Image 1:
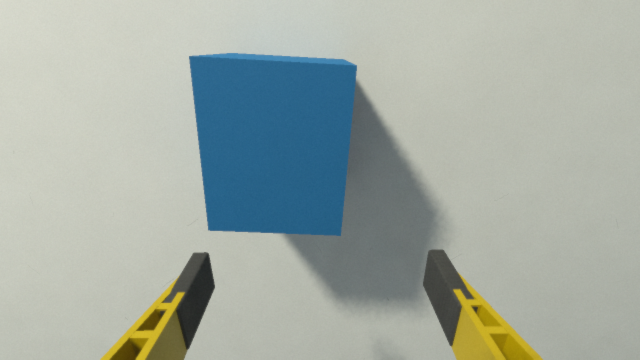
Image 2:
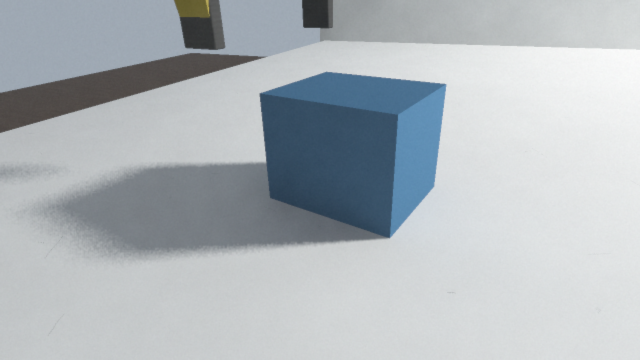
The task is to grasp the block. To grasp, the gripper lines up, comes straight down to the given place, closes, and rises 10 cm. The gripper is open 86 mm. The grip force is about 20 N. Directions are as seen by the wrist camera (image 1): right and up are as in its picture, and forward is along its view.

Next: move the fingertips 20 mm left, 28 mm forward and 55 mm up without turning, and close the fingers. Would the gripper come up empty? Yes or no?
No

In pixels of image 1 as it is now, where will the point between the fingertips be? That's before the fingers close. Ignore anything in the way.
[280, 141]
